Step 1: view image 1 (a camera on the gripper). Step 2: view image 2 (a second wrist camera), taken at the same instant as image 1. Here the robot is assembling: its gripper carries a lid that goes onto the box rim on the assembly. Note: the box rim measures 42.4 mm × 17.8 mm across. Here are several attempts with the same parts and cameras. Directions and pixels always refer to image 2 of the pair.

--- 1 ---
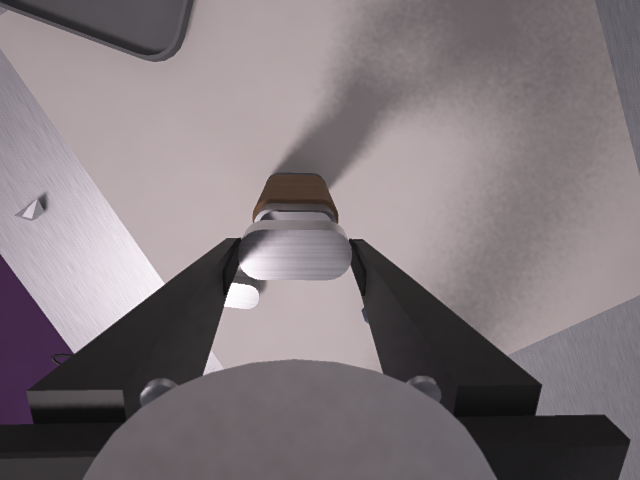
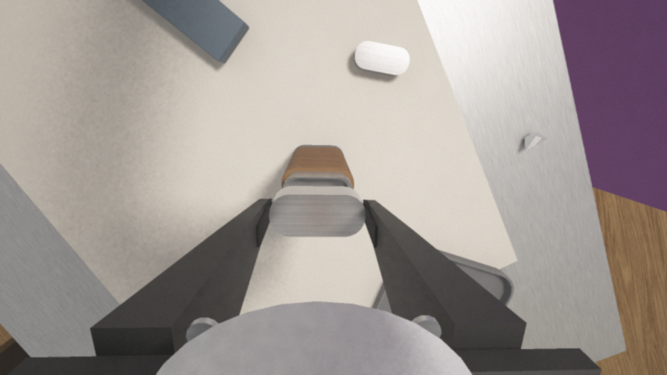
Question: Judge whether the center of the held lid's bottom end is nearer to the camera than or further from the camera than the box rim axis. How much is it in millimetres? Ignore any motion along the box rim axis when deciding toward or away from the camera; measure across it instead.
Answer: 0.0 mm
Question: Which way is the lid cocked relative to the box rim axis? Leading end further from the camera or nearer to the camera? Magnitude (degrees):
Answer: 0.0°
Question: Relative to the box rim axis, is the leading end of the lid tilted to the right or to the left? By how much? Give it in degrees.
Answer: 0.0°
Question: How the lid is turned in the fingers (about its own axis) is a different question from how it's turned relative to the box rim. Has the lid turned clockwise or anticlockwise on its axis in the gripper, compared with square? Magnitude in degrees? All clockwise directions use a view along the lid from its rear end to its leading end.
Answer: 0.0°
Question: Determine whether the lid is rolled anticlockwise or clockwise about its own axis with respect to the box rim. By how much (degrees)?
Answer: 0.0°
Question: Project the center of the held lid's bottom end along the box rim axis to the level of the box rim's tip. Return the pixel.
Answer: (318, 191)
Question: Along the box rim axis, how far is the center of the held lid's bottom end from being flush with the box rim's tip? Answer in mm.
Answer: 27.8 mm

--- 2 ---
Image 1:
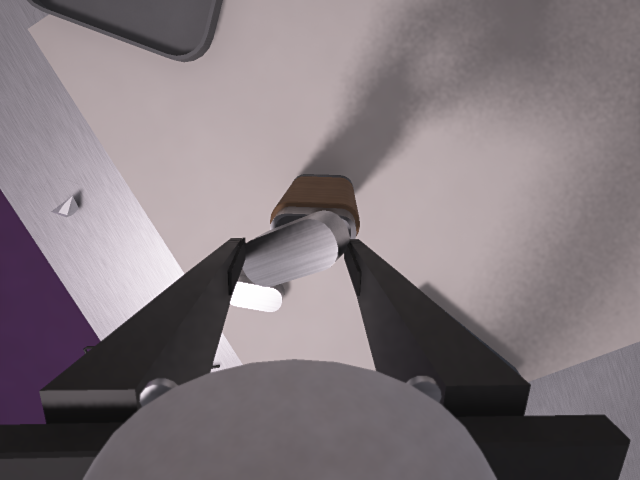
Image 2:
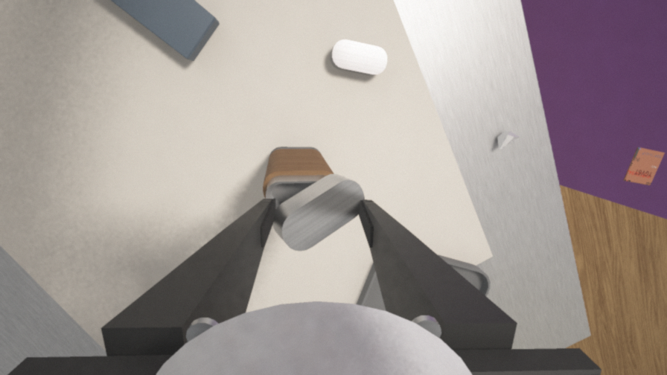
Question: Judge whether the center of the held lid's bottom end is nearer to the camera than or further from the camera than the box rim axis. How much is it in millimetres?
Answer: further, 0.8 mm
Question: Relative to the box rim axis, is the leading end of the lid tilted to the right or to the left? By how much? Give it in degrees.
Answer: left, 18.5°
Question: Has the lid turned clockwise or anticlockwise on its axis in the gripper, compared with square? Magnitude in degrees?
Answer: anticlockwise, 26.3°
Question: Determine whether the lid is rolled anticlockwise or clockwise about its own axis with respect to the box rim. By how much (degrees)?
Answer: anticlockwise, 26.2°
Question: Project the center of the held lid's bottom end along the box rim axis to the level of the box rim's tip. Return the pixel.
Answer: (309, 196)
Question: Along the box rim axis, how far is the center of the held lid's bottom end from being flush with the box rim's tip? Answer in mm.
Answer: 18.8 mm

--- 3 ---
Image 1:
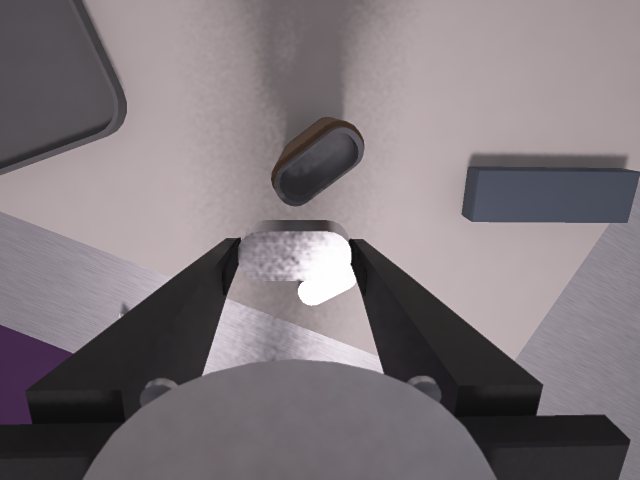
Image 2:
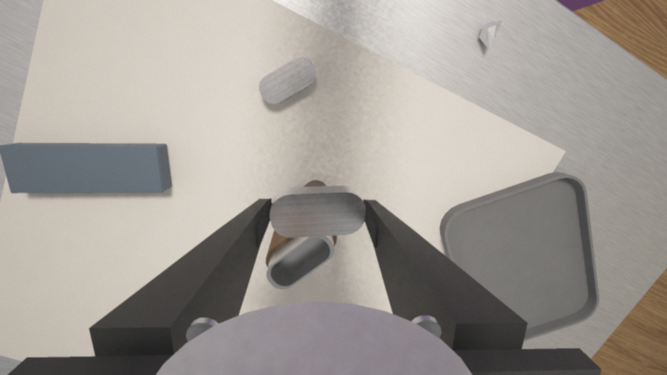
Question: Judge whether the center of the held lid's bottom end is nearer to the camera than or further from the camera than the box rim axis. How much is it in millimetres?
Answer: nearer, 33.5 mm
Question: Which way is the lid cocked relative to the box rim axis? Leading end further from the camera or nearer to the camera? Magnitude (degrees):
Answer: further, 2.0°
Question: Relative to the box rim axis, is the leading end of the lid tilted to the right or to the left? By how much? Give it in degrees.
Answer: left, 2.7°
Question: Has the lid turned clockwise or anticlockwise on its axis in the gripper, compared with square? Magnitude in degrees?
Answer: anticlockwise, 2.0°
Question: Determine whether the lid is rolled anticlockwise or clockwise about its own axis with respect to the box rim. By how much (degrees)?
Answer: clockwise, 36.4°
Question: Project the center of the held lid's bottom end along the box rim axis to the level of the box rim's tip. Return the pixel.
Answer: (316, 205)
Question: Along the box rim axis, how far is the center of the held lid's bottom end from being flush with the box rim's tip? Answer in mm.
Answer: 1.4 mm

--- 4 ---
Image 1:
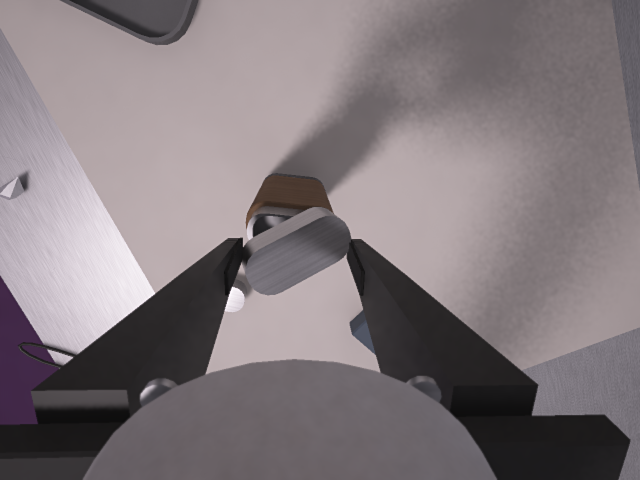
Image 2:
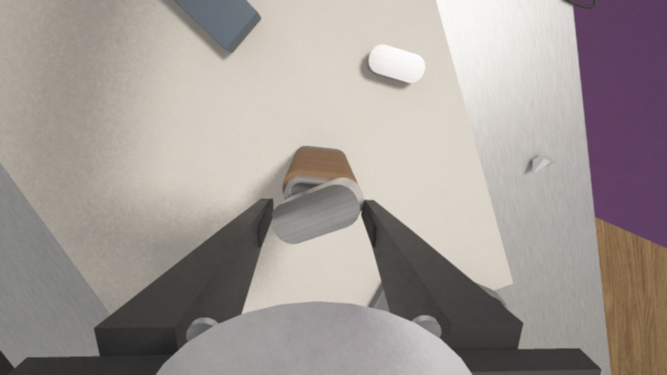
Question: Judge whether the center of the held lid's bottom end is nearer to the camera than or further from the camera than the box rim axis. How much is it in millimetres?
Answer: 0.0 mm
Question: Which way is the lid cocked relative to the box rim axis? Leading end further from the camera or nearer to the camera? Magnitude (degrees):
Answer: further, 1.8°
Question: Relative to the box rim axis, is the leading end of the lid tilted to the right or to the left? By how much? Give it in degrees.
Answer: right, 14.8°
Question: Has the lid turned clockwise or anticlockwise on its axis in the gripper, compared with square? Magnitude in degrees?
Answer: anticlockwise, 24.8°
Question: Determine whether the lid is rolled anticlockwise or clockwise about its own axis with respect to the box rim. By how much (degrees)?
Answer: anticlockwise, 30.3°
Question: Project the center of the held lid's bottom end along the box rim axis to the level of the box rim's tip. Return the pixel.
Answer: (321, 198)
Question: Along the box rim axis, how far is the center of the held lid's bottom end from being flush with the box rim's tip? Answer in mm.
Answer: 14.7 mm
